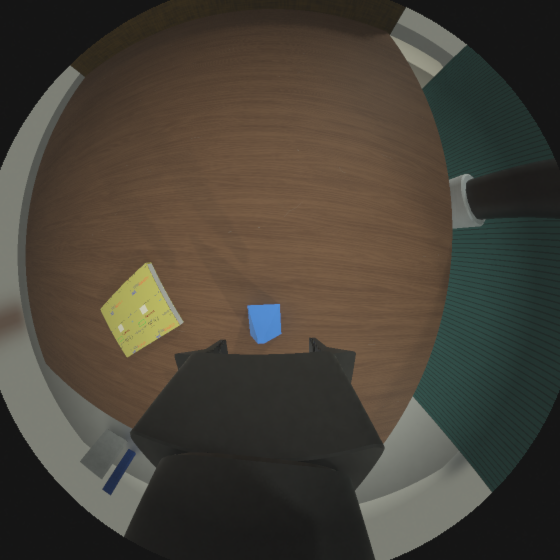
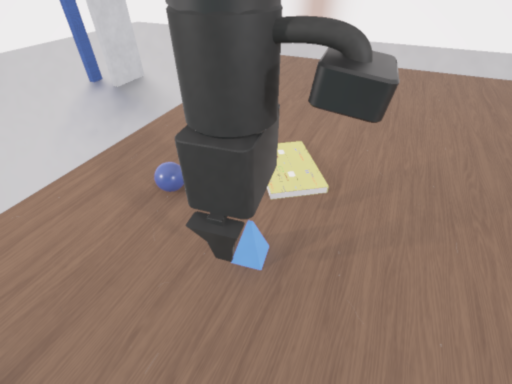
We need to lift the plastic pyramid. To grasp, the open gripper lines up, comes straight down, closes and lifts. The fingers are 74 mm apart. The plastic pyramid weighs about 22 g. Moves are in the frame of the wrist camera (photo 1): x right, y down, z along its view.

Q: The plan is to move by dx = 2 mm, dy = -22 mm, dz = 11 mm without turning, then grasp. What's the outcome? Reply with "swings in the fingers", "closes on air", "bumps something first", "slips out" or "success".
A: success

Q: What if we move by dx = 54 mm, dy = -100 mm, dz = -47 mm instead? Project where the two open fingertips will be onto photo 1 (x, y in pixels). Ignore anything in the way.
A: (290, 217) and (392, 221)

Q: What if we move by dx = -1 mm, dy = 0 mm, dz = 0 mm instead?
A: (226, 347) and (307, 345)

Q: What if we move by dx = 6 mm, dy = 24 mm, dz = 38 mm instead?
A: (242, 355) and (308, 353)
